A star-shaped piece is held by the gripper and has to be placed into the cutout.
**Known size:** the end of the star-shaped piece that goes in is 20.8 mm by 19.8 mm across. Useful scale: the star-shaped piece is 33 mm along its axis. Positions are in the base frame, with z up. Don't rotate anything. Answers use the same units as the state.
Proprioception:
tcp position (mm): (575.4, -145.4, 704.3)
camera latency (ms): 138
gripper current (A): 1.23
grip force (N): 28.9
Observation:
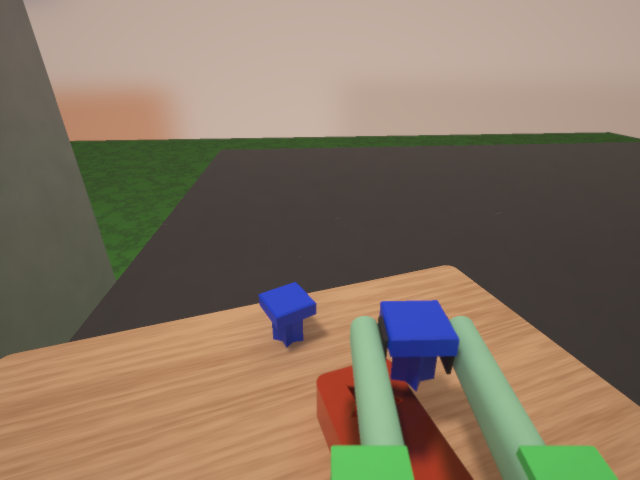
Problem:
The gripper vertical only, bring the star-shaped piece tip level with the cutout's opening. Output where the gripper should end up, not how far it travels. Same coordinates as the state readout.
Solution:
(575.4, -145.4, 695.5)
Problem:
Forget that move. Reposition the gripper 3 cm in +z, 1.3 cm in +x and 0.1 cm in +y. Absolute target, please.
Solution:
(588.4, -144.4, 734.3)
